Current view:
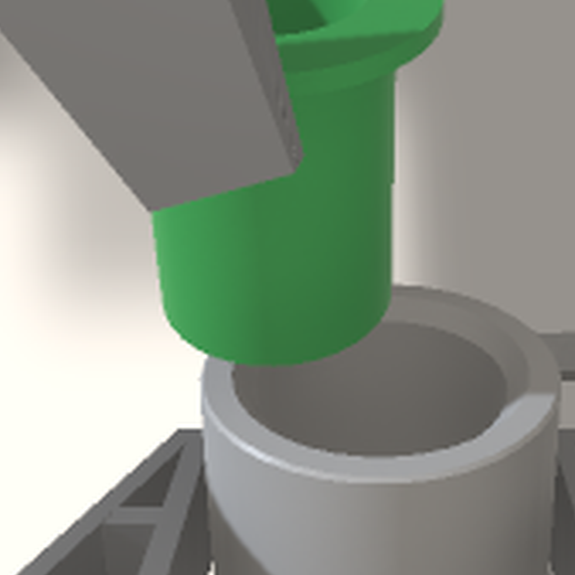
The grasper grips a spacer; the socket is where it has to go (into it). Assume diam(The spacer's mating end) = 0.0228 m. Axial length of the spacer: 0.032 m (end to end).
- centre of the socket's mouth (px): (380, 366)
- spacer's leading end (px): (278, 287)
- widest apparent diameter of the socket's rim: 254 px
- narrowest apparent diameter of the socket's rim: 138 px
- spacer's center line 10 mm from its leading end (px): (273, 204)
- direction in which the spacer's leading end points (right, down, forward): [-0.01, 0.84, 0.54]
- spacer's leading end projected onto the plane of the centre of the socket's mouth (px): (280, 336)
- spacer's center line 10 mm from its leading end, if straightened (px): (274, 194)

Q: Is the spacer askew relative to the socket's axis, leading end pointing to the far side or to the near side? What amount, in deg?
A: far side, 11°

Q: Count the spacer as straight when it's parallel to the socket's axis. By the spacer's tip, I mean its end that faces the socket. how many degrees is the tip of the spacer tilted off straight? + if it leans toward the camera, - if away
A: -11°

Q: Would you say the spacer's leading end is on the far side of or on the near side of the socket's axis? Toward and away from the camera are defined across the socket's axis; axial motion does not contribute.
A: far side
